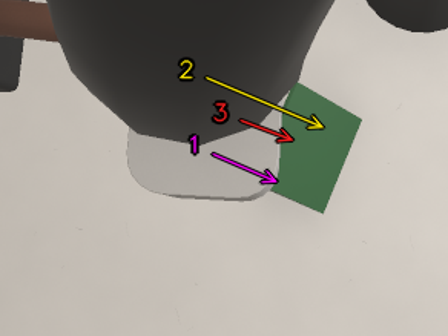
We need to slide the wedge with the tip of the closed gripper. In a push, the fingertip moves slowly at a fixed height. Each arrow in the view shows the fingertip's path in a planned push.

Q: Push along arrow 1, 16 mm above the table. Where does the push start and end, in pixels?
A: From [213, 154] to [275, 181]

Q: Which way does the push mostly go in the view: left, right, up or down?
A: right

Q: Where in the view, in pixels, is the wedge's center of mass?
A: [298, 145]

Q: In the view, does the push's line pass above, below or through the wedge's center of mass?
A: Below it

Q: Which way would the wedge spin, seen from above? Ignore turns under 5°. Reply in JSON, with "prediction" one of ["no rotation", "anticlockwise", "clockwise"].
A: {"prediction": "anticlockwise"}
